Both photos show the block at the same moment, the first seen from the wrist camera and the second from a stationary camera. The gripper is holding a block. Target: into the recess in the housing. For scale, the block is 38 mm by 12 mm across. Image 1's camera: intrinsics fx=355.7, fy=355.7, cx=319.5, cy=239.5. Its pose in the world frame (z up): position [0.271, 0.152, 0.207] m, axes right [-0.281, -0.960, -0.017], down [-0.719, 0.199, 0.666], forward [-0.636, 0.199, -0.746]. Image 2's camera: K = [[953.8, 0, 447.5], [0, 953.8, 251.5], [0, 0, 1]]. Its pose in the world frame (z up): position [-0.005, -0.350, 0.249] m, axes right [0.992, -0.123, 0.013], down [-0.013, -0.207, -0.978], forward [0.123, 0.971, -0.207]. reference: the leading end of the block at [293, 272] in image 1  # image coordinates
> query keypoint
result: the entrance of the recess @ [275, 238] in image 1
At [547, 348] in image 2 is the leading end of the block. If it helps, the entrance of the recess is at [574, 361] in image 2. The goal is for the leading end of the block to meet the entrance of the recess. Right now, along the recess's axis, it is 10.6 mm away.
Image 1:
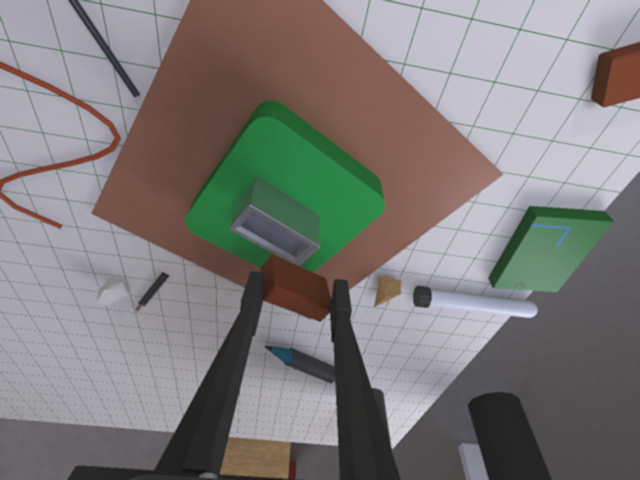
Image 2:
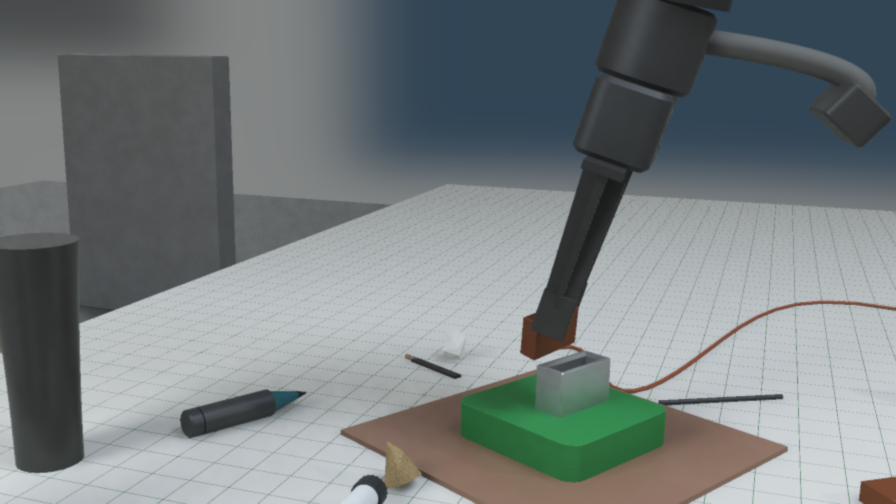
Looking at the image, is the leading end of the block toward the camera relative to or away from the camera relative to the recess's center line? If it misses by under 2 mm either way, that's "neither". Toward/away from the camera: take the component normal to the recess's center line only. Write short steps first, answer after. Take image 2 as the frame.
Image 2: leading end at [547, 348], recess at [574, 361]
Image 1: leading end at [293, 272], recess at [275, 238]
Let g be the gap along the axis, d the offset away from image 2's camera, and s the offset to the right in image 2
s ≈ -16.9 mm
In image 2 it looks 6.9 mm out along the axis: 0.95 g + 0.31 d = 6.9
In image 1 it looks 13.7 mm across the axis (right is positive): -0.97 d - 0.24 s = 13.7
Solving: g = 10.5 mm, d = -9.9 mm
=> Toward

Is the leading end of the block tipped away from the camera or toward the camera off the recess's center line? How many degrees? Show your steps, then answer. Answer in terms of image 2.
If it were straight, the block would be seen about 72° from end-on
It's seen about 62° from end-on
Its rear end leans 72 - 62 = 10° toward the camera, so its leading end points away from the camera
=> 10 degrees away

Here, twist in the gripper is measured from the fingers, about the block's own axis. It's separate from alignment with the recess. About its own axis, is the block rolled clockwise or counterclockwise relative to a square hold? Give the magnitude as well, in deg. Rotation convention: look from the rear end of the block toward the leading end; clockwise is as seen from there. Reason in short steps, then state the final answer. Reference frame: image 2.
Across its leading end, its midline runs from [541, 345] to [553, 352]
Square in the fingers, that would run from [539, 347] to [555, 350]
So it's rolled about 31° clockwise
=> 31 degrees clockwise
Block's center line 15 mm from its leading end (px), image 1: [296, 290]
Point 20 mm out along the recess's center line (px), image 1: [271, 263]
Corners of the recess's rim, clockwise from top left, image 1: [252, 214], [309, 248], [296, 260], [239, 228]
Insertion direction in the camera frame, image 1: [0.02, -0.67, 0.75]
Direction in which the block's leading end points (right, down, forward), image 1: [-0.16, -0.61, 0.78]
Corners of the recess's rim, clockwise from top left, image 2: [545, 365], [585, 353], [601, 357], [561, 370]
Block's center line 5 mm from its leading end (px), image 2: [548, 341]
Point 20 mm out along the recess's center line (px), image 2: [575, 331]
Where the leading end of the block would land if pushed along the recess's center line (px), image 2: [547, 365]
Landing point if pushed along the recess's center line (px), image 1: [295, 259]

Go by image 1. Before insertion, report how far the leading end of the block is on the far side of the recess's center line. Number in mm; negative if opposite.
+14.7

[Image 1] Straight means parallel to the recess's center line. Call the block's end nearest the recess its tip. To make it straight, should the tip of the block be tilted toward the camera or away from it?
The tip should be tilted 5° toward the camera.
